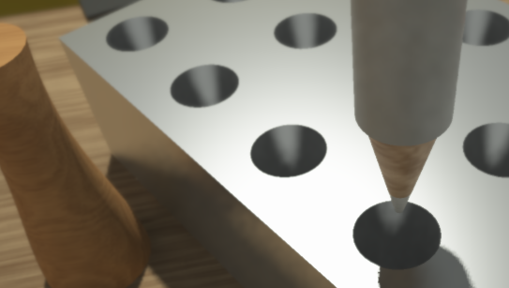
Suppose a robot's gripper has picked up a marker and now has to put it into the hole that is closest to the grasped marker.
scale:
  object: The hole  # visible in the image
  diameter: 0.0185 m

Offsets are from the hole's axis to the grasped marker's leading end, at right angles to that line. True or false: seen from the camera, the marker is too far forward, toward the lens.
False

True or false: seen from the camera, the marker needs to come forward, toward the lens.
True
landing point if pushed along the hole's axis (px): (399, 210)
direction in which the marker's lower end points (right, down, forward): [0.05, 0.65, 0.76]
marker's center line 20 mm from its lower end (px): (402, 141)
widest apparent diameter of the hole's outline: 89 px
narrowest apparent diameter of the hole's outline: 69 px

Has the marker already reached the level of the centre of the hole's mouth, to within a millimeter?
yes
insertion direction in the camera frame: [0.05, 0.65, 0.76]
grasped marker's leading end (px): (399, 210)
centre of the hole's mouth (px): (396, 233)
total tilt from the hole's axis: 0°
